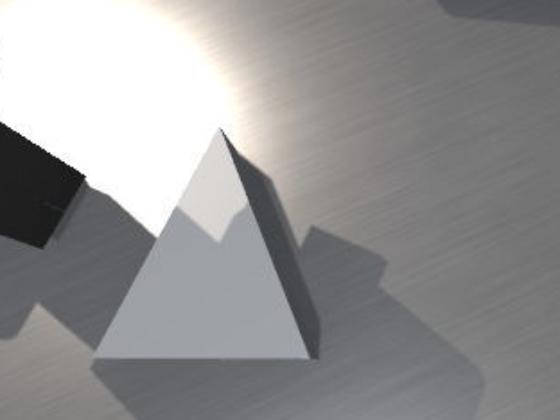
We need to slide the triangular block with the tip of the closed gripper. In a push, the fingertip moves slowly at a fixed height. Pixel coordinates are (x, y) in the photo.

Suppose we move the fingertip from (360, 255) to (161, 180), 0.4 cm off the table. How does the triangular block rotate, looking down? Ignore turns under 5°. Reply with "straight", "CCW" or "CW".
CCW

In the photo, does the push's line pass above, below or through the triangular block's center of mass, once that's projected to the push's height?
Above it

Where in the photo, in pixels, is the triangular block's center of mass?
(218, 281)
